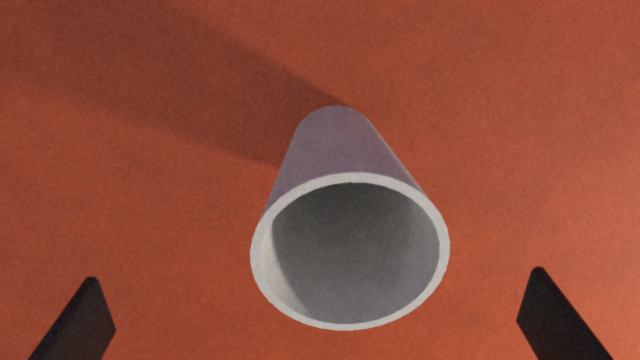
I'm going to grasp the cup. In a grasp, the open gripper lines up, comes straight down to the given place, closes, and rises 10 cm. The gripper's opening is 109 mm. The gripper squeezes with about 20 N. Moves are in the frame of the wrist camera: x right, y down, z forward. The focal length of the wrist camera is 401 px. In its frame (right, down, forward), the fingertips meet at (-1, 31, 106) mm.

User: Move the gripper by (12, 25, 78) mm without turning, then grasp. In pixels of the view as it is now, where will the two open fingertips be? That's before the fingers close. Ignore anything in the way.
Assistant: (225, 305) and (462, 299)

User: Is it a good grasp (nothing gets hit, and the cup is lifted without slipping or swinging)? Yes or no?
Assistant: No

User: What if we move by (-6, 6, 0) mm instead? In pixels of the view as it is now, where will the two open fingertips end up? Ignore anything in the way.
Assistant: (87, 325) and (499, 315)

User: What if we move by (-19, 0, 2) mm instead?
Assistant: (40, 301) and (446, 292)
